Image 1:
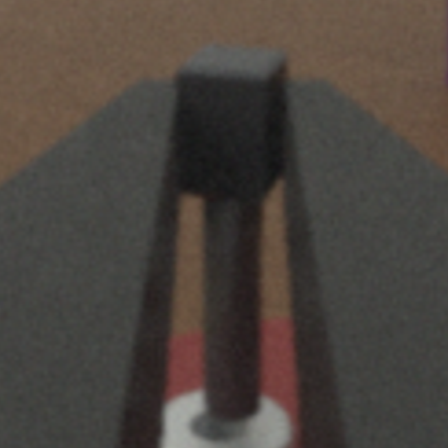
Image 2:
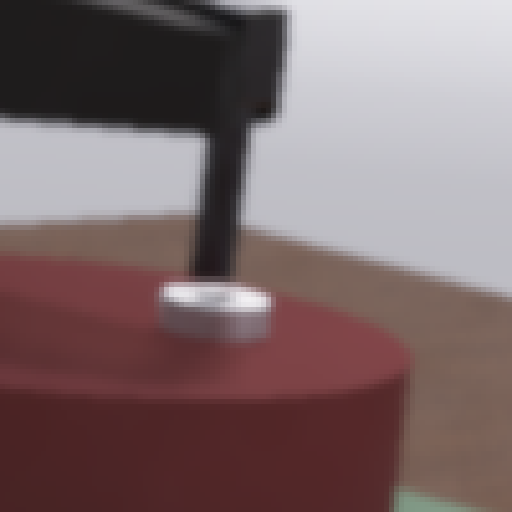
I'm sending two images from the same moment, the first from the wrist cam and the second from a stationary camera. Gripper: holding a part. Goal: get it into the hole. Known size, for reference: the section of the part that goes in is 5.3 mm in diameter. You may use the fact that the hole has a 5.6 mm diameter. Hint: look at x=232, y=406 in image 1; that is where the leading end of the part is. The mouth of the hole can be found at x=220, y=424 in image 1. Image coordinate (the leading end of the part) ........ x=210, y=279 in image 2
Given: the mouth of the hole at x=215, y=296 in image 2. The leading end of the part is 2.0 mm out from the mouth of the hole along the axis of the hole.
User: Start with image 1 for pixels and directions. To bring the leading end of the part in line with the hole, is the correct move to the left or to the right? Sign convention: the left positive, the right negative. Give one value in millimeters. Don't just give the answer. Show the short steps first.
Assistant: Lower end at x=232, y=406, hole at x=220, y=424
Gap along the axis ≈ 2.0 mm
Pushed straight in, it lands at x=233, y=426
Its miss has a component of 13.0 px to the right
Scale that way ≈ 11.15 px/mm
Offset = 13.0 / 11.15 = 1.2 mm
Answer: 1.2

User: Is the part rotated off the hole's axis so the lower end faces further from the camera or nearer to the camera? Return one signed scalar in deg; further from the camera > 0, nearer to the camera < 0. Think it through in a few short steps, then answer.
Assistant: Lower end at x=232, y=406
30 mm back along its center line: x=232, y=85
If it were straight, that would be at x=222, y=89
The difference has a component of 4.4 px further from the camera
At about 4.03 px/mm, that's 4.4 / 4.03 = 1.1 mm
Its back end leans asin(1.1 / 30) = 2° that way, so its lower end points nearer to the camera
Answer: -2

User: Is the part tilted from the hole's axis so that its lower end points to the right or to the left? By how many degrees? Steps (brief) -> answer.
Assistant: Lower end at x=232, y=406
30 mm back along its center line: x=232, y=85
If it were straight, that would be at x=222, y=89
The difference has a component of 10.6 px to the right
At about 12.14 px/mm, that's 10.6 / 12.14 = 0.9 mm
Its back end leans asin(0.9 / 30) = 2° that way, so its lower end points to the left
Answer: 2° left
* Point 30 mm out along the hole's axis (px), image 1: x=209, y=111
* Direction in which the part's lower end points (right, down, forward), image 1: [0.00, 0.95, 0.30]
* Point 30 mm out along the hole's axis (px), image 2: x=242, y=38
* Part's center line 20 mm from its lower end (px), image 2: x=231, y=109
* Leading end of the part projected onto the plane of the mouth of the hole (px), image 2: x=208, y=296
